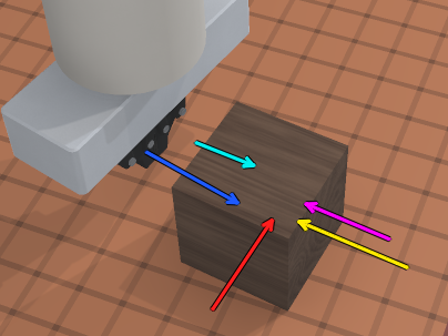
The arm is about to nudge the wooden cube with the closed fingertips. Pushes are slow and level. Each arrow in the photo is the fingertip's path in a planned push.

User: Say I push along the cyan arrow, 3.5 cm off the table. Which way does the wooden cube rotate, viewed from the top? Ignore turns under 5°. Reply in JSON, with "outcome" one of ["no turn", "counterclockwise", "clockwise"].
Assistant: {"outcome": "clockwise"}
